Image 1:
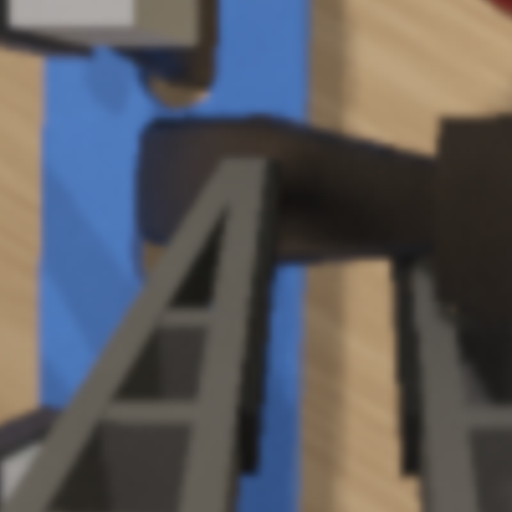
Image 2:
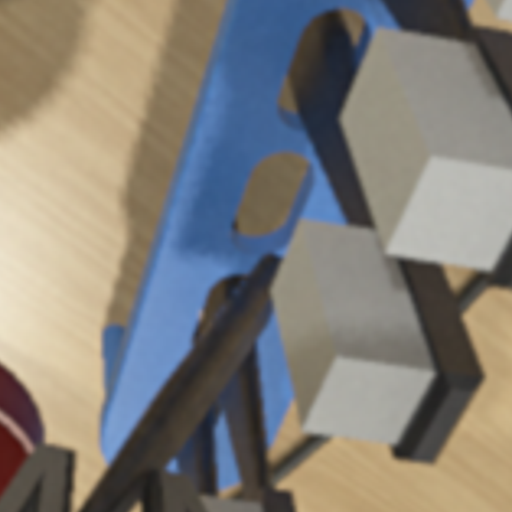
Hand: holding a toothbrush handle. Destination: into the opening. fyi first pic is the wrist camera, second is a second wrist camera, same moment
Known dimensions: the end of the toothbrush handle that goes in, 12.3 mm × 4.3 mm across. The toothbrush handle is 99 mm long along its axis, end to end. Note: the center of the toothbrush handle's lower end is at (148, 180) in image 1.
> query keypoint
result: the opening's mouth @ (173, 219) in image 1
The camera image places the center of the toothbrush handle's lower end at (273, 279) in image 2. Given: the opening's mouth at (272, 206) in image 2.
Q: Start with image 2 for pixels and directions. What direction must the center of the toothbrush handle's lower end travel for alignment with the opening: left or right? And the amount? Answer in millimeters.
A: right, 1.9 mm
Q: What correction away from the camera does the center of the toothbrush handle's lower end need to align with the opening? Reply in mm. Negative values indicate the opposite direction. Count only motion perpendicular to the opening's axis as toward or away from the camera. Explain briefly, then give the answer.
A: Image 2: leading end at (273, 279), opening at (272, 206)
Image 1: leading end at (148, 180), opening at (173, 219)
Let g be the gap along the axis, d the offset away from image 2's camera, and s the offset to the right in image 2
s ≈ -1.9 mm
In image 2 it looks 9.3 mm out along the axis: 0.57 g + 0.82 d + 0.01 s = 9.3
In image 1 it looks -4.1 mm across the axis (down is positive): -0.94 d + 0.34 s = -4.1
Solving: g = 11.1 mm, d = 3.7 mm
Final answer: -3.7
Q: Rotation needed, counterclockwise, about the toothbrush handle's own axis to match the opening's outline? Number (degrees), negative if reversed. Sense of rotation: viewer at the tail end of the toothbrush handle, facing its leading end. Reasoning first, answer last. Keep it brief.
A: Across its leading end, its midline runs from (264, 275) to (282, 283)
Matched to the opening, that would run from (264, 275) to (282, 283)
So it's rolled about 0°
Final answer: 0
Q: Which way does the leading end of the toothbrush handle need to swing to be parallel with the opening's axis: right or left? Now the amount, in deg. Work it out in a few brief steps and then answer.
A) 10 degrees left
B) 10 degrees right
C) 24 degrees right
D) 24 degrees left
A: Leading end at (273, 279)
30 mm back along its center line: (186, 397)
If it were straight, that would be at (308, 436)
The difference has a component of 108.9 px left
At about 8.79 px/mm, that's 108.9 / 8.79 = 12.4 mm
Its tail end leans asin(12.4 / 30) = 24° that way, so its leading end points right
Final answer: D
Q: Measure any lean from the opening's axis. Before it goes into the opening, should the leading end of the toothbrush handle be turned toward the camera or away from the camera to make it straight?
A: toward
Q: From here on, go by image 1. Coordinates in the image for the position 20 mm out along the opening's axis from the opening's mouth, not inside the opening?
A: (126, 225)
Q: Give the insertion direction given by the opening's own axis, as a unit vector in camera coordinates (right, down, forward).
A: [0.21, 0.01, 0.98]
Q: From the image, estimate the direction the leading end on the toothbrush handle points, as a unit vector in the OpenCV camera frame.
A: [-0.28, -0.01, 0.96]
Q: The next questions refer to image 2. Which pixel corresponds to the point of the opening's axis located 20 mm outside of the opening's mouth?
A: (293, 296)
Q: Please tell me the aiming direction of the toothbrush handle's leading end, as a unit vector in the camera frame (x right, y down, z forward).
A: [0.47, -0.55, 0.69]
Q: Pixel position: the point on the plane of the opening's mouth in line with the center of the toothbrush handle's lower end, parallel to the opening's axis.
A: (263, 231)
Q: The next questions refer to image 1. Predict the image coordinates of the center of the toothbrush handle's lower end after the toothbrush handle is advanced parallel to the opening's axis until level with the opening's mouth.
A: (173, 179)
